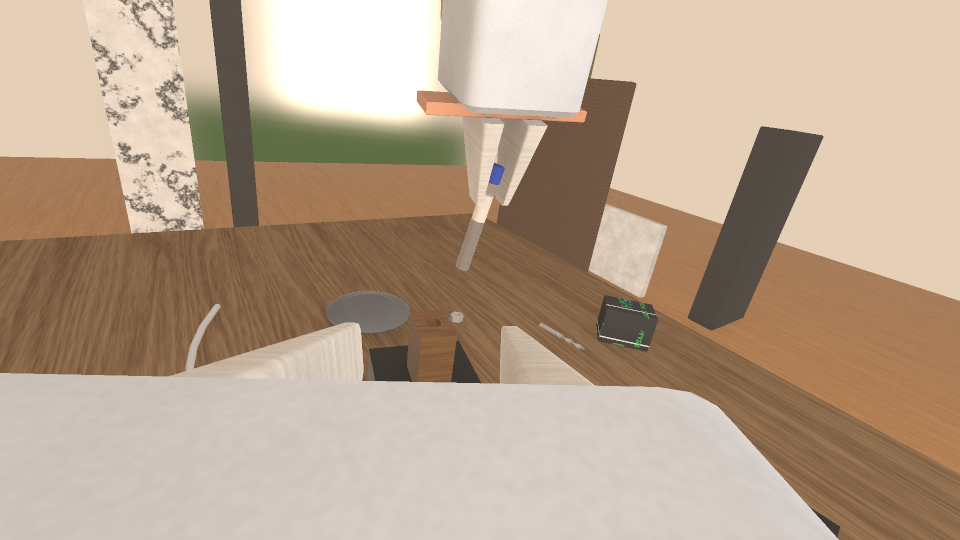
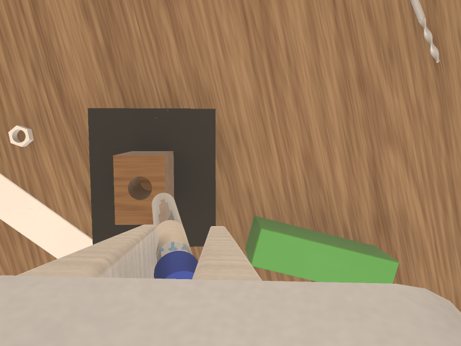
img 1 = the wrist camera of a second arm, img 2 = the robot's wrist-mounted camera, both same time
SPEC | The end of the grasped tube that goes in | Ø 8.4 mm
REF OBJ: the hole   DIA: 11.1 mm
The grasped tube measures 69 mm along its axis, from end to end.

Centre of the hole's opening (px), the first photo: [433, 322]
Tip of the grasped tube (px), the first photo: [461, 267]
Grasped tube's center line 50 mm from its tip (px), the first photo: [486, 195]
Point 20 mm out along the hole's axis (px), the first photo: [435, 296]
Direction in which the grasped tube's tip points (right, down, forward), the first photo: [-0.31, 0.86, 0.39]
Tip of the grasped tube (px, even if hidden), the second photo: [163, 203]
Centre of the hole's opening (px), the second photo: [140, 188]
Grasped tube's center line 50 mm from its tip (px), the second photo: [174, 257]
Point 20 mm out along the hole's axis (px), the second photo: [131, 195]
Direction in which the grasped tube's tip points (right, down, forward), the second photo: [-0.22, -0.18, 0.96]
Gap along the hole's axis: 39.7 mm
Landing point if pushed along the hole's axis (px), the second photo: [173, 187]
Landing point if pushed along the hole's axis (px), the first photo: [455, 320]

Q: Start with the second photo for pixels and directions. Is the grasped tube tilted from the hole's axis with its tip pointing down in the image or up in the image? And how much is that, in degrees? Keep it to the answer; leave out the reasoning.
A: Up, 4.6 deg

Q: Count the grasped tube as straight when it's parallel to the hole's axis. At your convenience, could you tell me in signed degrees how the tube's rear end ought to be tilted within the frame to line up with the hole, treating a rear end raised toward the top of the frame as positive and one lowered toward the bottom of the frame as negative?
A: +4.6°

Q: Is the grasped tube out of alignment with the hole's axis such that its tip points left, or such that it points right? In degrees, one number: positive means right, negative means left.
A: -9.6

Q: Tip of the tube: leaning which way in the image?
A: Left

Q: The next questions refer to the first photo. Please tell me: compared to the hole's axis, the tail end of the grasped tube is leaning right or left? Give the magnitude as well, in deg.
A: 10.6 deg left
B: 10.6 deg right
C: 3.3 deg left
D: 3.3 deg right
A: B

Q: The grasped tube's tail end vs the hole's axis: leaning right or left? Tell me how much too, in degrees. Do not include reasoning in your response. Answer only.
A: Right, 10.6 deg
